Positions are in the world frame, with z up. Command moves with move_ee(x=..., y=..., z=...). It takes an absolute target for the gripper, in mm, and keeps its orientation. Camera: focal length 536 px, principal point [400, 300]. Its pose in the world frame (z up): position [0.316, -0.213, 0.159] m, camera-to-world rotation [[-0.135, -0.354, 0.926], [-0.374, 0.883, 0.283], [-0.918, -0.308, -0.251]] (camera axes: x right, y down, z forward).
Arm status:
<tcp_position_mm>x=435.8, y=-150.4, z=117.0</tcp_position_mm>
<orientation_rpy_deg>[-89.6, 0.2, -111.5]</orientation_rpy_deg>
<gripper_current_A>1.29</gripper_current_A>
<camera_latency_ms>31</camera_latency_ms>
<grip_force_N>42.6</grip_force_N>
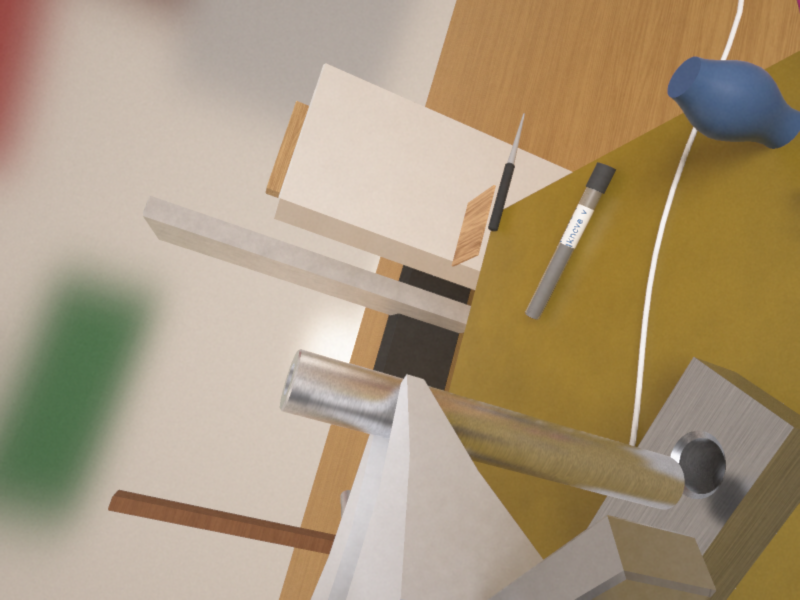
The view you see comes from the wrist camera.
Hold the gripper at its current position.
move_ee(x=435.8, y=-150.4, z=117.0)
